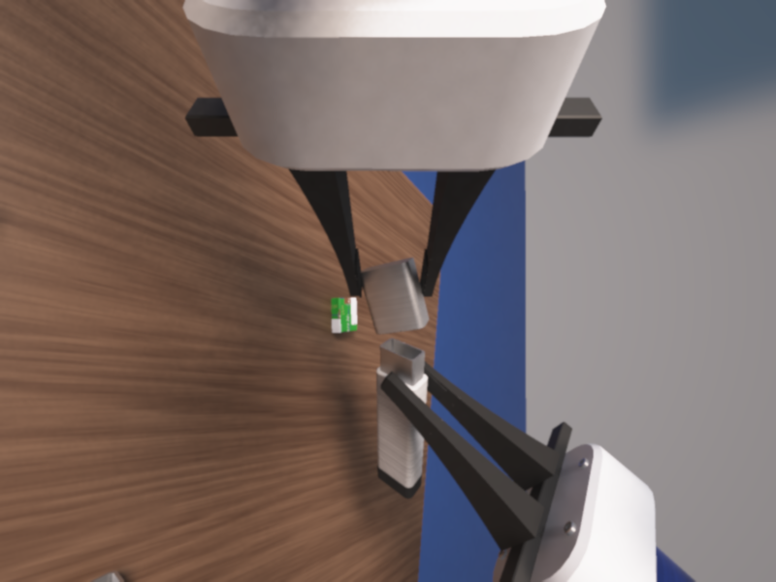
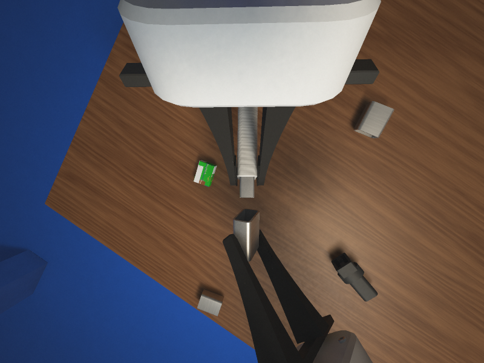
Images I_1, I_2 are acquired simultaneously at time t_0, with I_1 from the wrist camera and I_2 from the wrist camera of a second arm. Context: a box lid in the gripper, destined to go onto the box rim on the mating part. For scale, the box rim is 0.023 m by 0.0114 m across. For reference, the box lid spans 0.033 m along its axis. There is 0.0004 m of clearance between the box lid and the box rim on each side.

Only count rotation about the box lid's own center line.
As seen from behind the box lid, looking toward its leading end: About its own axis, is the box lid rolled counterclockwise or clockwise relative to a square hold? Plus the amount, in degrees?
19° clockwise
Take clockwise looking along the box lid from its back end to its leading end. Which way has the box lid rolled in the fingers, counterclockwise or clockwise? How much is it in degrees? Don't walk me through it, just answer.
19° clockwise
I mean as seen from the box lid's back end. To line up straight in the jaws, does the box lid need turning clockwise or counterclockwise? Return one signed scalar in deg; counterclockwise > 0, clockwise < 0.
19
